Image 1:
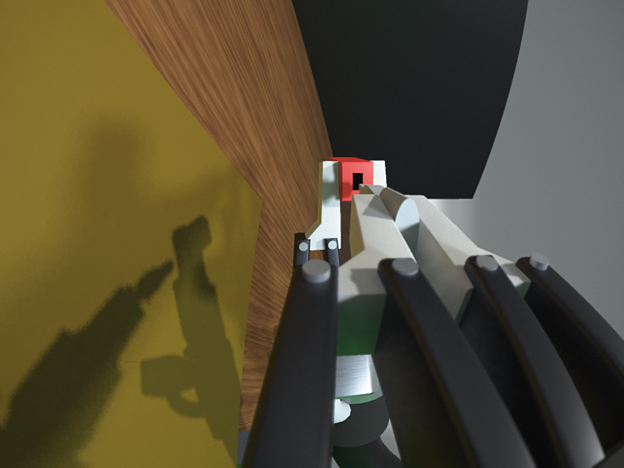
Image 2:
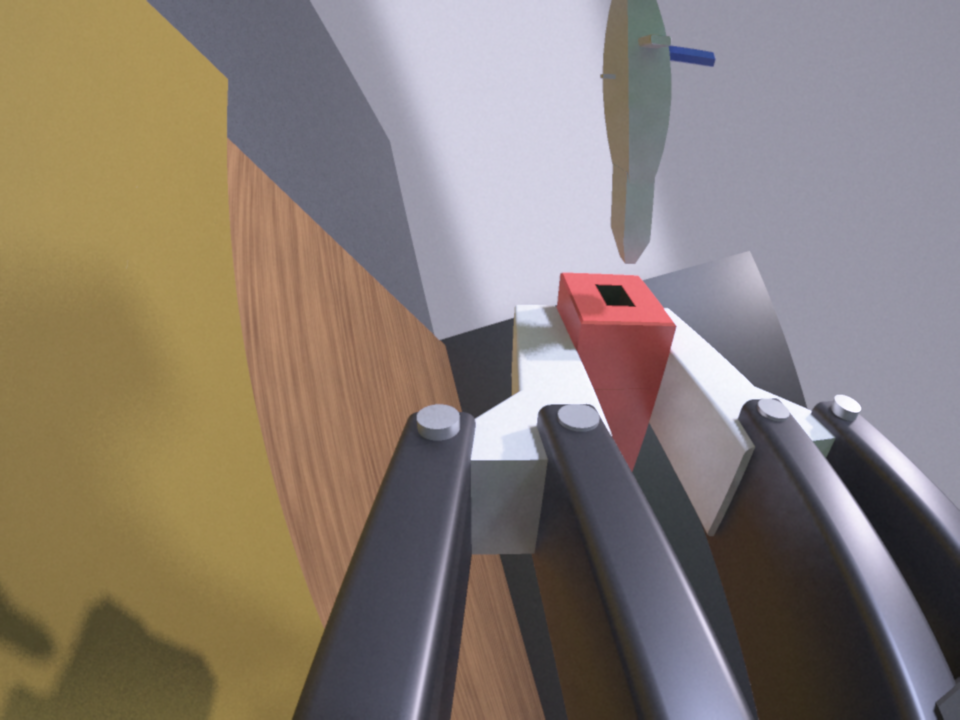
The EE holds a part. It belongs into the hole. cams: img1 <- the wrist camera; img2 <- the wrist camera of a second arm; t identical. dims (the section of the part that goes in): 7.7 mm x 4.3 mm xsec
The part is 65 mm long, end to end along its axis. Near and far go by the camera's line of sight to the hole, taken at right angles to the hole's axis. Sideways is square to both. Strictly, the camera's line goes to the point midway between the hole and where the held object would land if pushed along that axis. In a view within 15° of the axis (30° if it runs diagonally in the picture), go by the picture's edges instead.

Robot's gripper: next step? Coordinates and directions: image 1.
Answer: Swing the part's rear end 3° toward the top of the picture and 3° to the far side, pivoting on its tip. Shift the part 3 mm toward the top of the picture and 2 mm to the near side. Then slide it straight in.
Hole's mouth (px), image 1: x=357, y=181
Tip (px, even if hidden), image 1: x=361, y=190
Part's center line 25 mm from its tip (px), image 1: x=373, y=202
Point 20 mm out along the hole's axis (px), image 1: x=368, y=187
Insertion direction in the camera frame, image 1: [-0.07, -0.32, 0.94]
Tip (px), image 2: x=627, y=260
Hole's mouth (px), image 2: x=614, y=295
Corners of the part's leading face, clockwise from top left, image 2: x=619, y=256, x=629, y=256, x=635, y=263, x=625, y=263
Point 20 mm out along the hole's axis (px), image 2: x=630, y=182
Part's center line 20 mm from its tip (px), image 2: x=633, y=135
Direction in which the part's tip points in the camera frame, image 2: [0.07, 0.81, 0.58]
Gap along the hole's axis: 8 mm
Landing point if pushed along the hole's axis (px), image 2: x=620, y=303
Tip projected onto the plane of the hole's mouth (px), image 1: x=357, y=188
